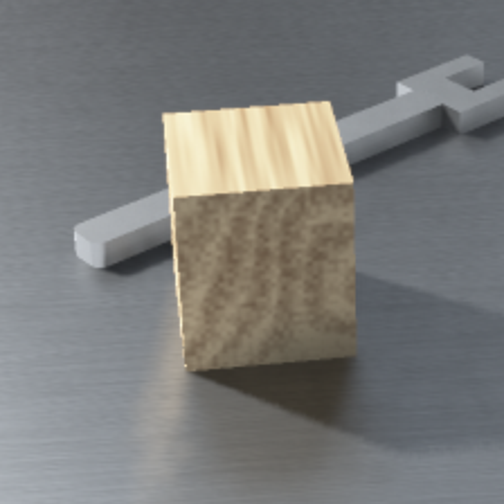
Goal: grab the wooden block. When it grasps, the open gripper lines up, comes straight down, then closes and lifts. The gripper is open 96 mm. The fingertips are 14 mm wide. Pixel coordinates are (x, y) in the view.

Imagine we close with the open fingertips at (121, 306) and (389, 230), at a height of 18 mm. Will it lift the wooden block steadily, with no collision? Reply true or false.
true
